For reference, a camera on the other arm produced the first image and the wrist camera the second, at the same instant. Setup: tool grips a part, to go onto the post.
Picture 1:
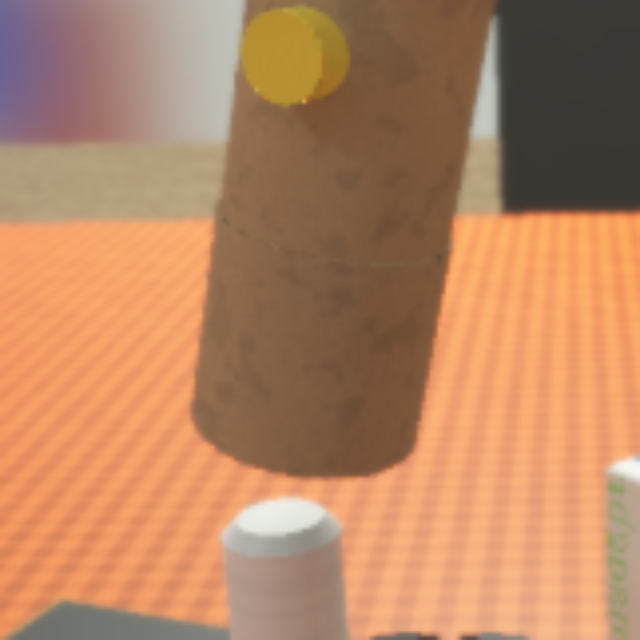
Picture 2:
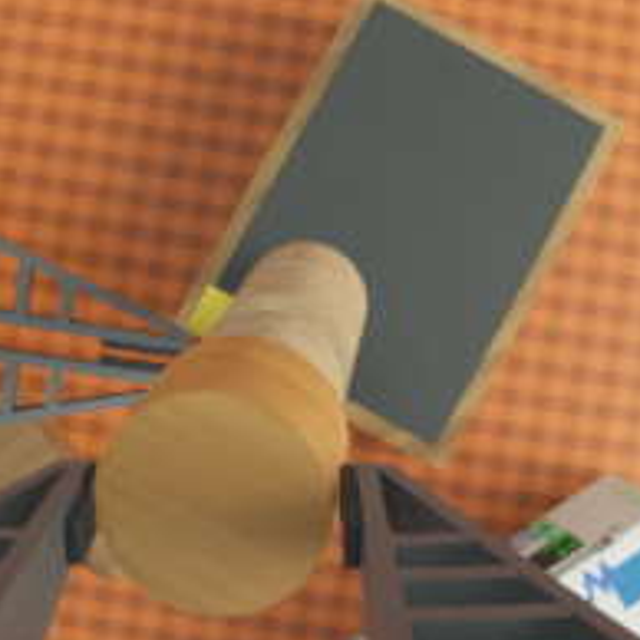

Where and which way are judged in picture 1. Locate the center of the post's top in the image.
(280, 516)
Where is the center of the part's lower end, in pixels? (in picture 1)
(304, 426)
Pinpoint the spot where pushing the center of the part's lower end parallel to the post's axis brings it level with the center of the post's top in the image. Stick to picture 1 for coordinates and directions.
(311, 514)
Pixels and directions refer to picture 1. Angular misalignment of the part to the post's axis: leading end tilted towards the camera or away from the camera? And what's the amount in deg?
away, 7°
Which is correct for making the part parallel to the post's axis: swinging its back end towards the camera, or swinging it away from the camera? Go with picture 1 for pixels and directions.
away
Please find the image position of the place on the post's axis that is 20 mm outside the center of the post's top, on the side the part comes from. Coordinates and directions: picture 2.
(307, 283)
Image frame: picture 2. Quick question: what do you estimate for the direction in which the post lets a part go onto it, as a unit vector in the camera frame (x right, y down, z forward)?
[-0.02, 0.07, 1.00]
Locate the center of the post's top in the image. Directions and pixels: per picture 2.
(305, 286)
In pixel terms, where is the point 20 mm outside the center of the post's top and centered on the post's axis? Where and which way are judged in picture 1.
(262, 308)
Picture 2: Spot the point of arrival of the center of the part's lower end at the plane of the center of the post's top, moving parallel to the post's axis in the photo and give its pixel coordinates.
(304, 302)
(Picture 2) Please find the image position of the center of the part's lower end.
(305, 302)
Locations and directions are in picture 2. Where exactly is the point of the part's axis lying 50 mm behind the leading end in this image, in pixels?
(268, 381)
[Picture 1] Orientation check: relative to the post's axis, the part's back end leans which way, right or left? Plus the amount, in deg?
right, 12°
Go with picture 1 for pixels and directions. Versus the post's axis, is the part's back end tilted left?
no
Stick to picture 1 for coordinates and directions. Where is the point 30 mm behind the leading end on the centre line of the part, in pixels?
(354, 107)
